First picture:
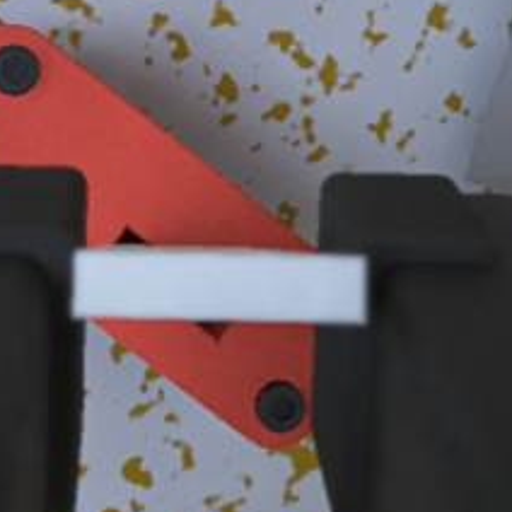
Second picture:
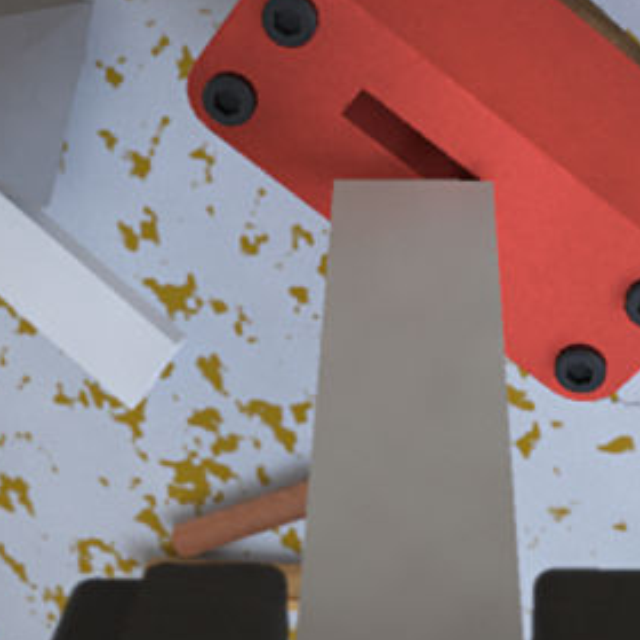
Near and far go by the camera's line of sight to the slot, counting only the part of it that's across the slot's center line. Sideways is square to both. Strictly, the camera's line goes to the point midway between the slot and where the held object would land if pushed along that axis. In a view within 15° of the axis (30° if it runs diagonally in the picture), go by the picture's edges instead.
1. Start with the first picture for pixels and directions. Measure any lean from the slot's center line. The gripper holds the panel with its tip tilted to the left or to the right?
The tip is tilted to the right.
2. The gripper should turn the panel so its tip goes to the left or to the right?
So the tip goes to the left.
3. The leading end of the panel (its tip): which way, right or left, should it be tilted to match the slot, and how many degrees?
Left, 11°
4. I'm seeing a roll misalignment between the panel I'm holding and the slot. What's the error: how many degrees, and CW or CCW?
36° CCW
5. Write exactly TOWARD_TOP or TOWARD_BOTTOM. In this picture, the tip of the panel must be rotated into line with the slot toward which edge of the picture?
TOWARD_TOP
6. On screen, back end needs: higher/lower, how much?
Lower, 8°
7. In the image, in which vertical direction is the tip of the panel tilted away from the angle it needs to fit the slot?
Down
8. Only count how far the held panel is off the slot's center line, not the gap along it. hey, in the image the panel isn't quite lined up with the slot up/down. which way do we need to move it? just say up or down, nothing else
down
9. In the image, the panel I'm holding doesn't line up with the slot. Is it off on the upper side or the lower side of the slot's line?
upper
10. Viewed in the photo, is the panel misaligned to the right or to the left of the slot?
Left
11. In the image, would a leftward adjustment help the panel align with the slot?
No
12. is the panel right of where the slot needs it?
no
